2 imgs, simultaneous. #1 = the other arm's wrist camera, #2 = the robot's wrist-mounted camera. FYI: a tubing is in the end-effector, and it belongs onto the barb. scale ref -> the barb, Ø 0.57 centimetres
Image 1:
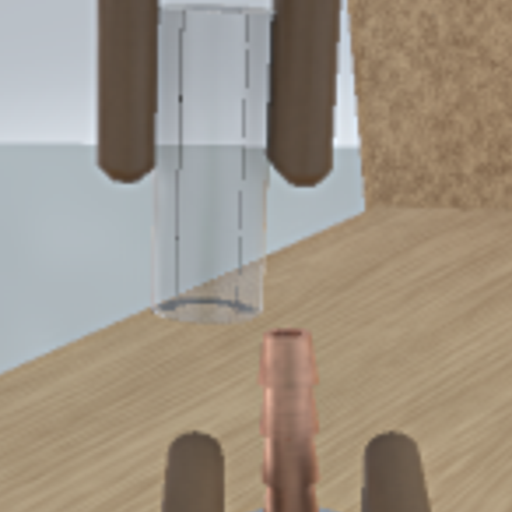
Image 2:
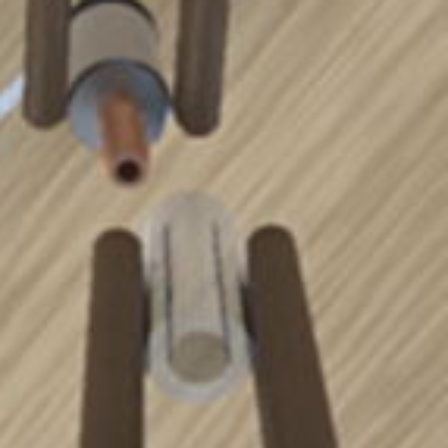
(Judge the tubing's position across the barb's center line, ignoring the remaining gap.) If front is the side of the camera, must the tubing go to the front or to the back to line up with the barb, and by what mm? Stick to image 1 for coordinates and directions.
To the front, 7.3 mm.
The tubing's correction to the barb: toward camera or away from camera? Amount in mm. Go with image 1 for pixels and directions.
Toward camera, 7.3 mm.
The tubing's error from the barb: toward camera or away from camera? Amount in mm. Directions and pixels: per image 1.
Away from camera, 7.3 mm.
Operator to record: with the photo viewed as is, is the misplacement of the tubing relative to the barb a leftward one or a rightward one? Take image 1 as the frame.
Leftward
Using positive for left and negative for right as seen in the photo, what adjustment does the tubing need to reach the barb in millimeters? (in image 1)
-7.5 mm
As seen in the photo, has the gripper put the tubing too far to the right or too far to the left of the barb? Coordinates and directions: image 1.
It has put it too far to the left.
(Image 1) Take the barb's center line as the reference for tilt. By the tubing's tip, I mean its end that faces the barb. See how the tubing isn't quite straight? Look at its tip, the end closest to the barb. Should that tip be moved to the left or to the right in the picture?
Right
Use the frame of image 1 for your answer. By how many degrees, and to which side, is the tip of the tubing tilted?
4.0° to the left
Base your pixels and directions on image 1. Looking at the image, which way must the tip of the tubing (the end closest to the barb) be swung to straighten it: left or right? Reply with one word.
right
